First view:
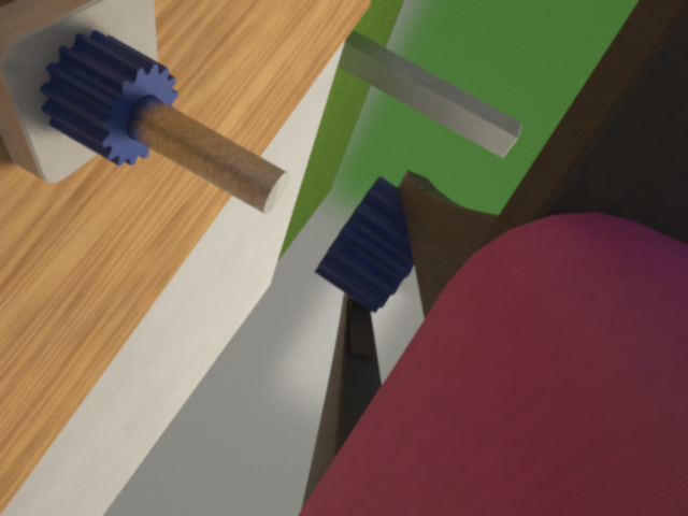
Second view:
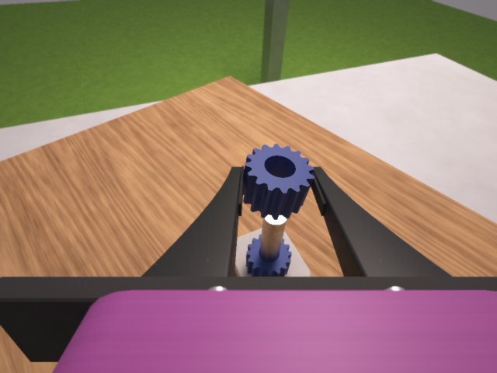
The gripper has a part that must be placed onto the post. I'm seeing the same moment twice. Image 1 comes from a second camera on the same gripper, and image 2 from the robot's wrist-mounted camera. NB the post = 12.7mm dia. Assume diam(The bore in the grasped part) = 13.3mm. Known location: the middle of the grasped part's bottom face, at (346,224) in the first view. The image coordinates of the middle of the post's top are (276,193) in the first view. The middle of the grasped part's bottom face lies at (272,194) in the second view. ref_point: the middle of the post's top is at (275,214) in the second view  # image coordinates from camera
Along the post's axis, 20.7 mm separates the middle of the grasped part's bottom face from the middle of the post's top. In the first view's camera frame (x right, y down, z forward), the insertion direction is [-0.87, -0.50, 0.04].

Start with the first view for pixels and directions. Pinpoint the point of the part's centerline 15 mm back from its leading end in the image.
(395,258)
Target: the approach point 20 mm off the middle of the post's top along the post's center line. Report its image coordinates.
(342,230)
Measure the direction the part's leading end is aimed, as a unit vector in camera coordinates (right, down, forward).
[-0.83, -0.56, 0.00]
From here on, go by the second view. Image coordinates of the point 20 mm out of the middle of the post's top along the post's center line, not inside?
(279,189)
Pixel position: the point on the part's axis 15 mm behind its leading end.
(278,171)
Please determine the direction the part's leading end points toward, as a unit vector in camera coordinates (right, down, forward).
[-0.13, 0.68, 0.73]
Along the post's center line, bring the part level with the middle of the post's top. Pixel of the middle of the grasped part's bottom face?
(268,219)
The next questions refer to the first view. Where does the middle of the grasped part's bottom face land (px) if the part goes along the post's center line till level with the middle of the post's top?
(276,184)
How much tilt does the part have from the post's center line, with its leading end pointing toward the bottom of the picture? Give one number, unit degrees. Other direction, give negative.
-4.6
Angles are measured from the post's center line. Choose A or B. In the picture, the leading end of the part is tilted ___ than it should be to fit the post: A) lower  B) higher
B
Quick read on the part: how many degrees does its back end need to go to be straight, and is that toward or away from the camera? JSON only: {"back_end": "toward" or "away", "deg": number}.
{"back_end": "toward", "deg": 2.0}
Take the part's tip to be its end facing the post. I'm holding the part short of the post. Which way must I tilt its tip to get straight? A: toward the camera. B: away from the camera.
B
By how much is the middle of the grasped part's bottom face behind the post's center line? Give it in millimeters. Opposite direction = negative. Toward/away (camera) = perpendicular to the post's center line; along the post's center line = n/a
-4.6
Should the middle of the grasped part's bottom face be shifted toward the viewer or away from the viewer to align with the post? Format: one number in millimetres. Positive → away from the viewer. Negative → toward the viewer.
4.6
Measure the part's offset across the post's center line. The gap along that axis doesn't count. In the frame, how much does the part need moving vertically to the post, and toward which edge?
2.0 mm, toward the bottom edge
